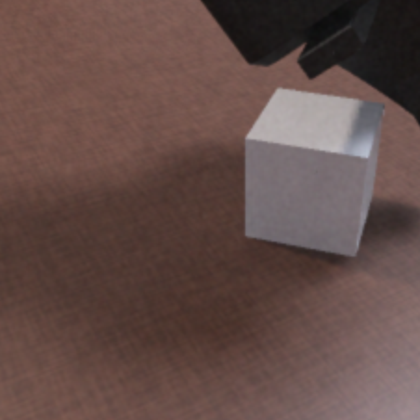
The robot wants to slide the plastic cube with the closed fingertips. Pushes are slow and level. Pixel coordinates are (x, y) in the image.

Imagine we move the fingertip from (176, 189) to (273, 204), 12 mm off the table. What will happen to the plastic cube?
It slides, and turns counterclockwise by about 15° (seen from above).

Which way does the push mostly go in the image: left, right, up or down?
right
